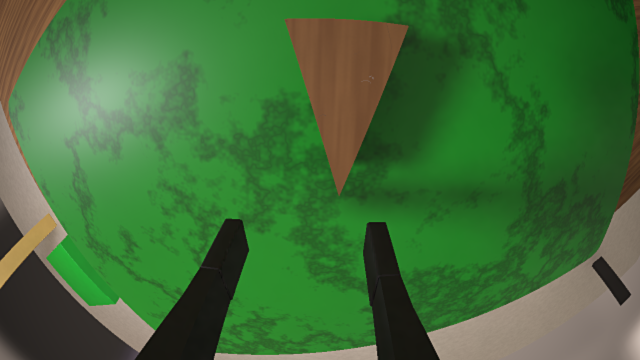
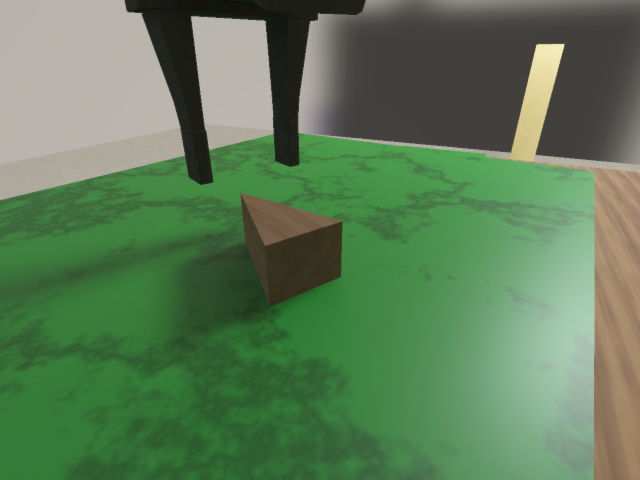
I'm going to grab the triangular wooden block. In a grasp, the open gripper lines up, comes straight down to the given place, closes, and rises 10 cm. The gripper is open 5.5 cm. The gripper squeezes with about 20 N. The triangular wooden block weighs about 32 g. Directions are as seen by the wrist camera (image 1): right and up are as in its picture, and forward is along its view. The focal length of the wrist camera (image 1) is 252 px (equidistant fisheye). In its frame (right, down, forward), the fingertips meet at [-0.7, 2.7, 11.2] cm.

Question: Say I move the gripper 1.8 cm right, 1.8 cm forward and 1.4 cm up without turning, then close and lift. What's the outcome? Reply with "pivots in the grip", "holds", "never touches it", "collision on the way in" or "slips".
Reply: never touches it

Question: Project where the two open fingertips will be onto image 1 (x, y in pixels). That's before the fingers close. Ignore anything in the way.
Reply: [287, 203] and [391, 204]

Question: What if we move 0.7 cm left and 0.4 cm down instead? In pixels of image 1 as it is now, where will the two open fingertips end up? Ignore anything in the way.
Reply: [232, 242] and [348, 247]

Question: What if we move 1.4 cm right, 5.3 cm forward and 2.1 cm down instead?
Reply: [290, 249] and [370, 250]

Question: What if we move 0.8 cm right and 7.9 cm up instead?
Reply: [264, 71] and [378, 71]
